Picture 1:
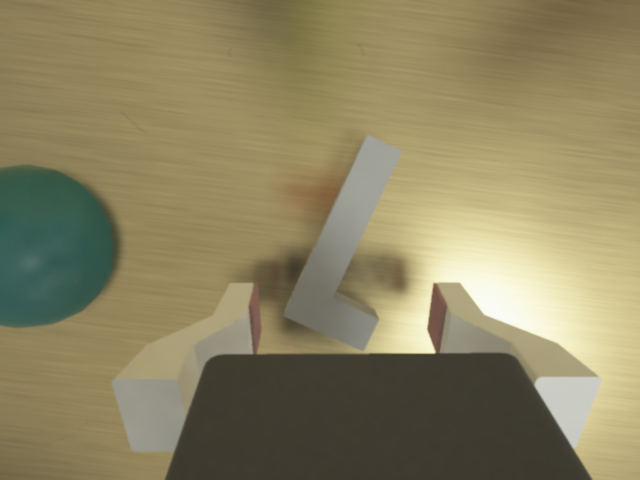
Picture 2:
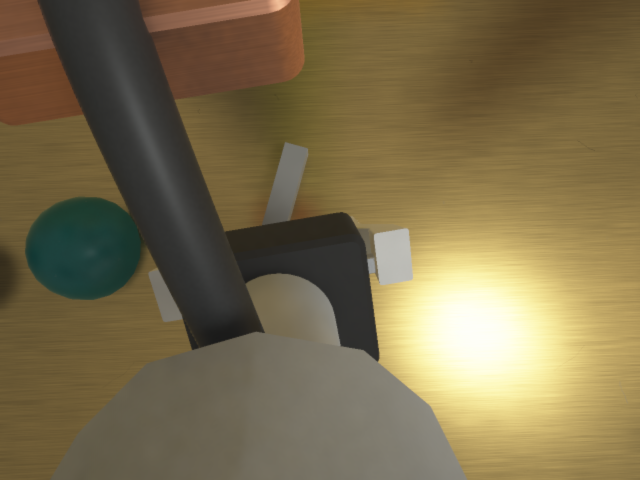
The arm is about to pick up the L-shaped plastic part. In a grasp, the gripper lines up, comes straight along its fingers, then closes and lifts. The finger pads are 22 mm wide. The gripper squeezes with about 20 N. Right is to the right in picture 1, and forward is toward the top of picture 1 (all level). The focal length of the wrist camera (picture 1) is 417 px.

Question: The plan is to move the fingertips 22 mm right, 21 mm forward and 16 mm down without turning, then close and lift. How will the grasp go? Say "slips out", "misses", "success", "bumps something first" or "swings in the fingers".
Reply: bumps something first
